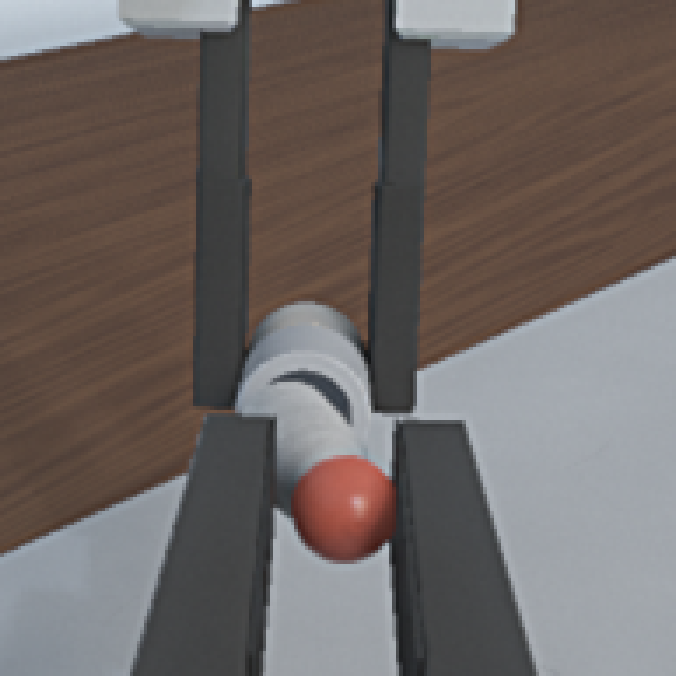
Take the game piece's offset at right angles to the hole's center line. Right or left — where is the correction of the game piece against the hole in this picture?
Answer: Right
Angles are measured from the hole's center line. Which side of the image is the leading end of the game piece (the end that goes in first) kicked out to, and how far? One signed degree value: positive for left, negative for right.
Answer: 12°
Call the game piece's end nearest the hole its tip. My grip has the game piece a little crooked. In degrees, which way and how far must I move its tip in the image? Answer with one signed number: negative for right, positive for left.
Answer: -12°
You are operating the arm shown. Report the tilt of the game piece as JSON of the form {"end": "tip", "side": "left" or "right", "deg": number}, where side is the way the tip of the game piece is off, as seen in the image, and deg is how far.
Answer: {"end": "tip", "side": "left", "deg": 12}
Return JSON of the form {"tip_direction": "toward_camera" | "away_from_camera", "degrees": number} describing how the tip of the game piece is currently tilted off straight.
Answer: {"tip_direction": "away_from_camera", "degrees": 8}
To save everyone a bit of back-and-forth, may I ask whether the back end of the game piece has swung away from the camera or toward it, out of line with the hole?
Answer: Toward
